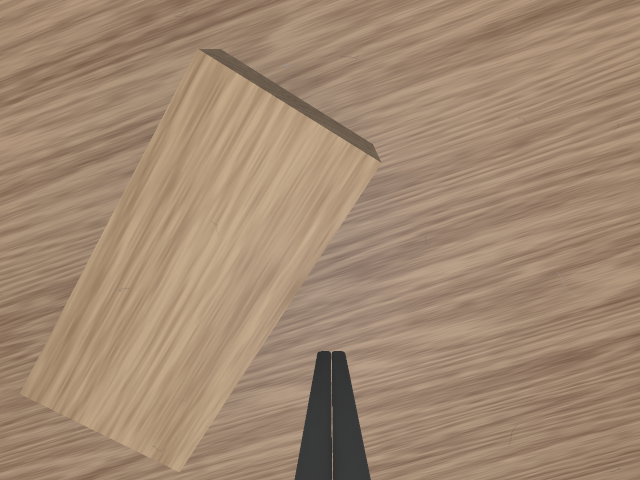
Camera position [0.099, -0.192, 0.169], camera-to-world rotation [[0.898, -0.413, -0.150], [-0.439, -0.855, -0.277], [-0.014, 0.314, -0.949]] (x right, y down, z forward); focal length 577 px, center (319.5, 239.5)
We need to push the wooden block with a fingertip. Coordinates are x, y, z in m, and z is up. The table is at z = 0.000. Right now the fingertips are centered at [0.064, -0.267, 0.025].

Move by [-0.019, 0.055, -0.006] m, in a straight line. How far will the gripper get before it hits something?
About 0.016 m
